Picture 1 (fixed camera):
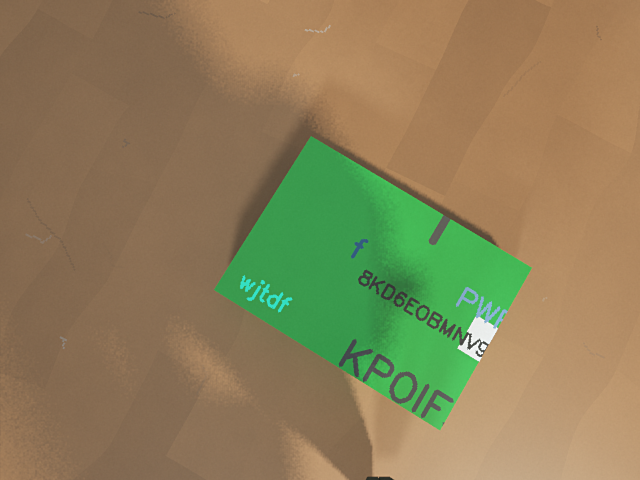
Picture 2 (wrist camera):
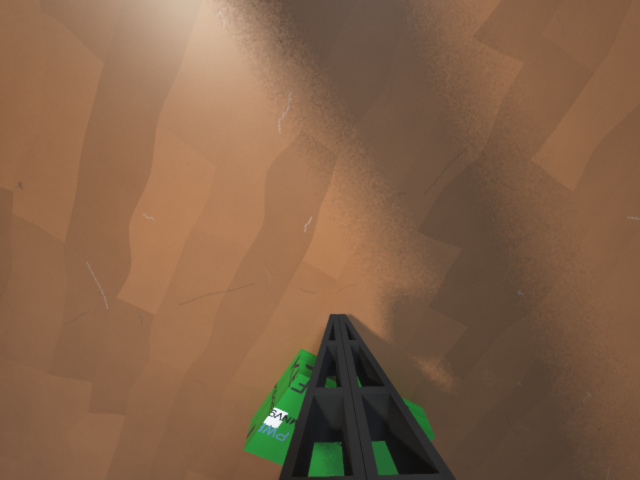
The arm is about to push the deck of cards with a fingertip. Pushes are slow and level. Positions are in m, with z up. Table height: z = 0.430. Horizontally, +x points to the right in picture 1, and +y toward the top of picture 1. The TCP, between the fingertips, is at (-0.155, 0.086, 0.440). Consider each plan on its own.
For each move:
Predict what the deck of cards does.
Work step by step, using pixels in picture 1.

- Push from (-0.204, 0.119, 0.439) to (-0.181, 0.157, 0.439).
Center of mass: (370, 279)
Path: (231, 387) to (301, 274)
Looking along the push, its line passes 0.021 m left of the center of mass.
Pushing on the left turns it clockwise.
Answer: It slides, and turns clockwise by about 25° (seen from above).

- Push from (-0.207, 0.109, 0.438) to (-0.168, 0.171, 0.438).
Center of mass: (370, 279)
Path: (222, 421) to (337, 232)
Looking along the push, its line passes 0.018 m left of the center of mass.
Pushing on the left turns it clockwise.
Answer: It slides, and turns clockwise by about 40° (seen from above).

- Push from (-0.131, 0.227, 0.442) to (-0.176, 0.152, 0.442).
Center of mass: (370, 279)
Path: (444, 73) to (313, 287)
Looking along the push, its line passes 0.015 m right of the center of mass.
Pushing on the right turns it counterclockwise.
Answer: It slides, and turns counterclockwise by about 40° (seen from above).

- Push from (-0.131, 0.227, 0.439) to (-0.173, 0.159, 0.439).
Center of mass: (370, 279)
Path: (442, 75) to (325, 267)
Looking along the push, its line passes 0.015 m right of the center of mass.
Pushing on the right turns it counterclockwise.
Answer: It slides, and turns counterclockwise by about 35° (seen from above).

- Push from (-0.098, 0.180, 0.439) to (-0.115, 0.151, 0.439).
Center of mass: (370, 279)
Path: (542, 208) to (494, 292)
Looking along the push, its line passes 0.038 m left of the center of mass.
Pushing on the left turns it clockwise.
Answer: It slides, and turns clockwise by about 15° (seen from above).

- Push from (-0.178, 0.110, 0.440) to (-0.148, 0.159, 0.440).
Center of mass: (370, 279)
Path: (308, 416) to (397, 266)
Looking along the push, its line passes 0.005 m right of the center of mass.
Pushing on the right turns it counterclockwise.
Answer: It slides, and turns counterclockwise by about 25° (seen from above).

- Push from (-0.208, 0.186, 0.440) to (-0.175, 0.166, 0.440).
Center of mass: (370, 279)
Path: (220, 189) to (316, 248)
Looking along the push, its line passes 0.001 m right of the center of mass.
That leaves almost no lever to turn it.
Answer: It slides along with almost no turn.

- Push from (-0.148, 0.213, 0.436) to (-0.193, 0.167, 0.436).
Center of mass: (370, 279)
Path: (392, 116) to (265, 246)
Looking along the push, its line passes 0.034 m right of the center of mass.
Pushing on the right turns it counterclockwise.
Answer: It slides, and turns counterclockwise by about 45° (seen from above).
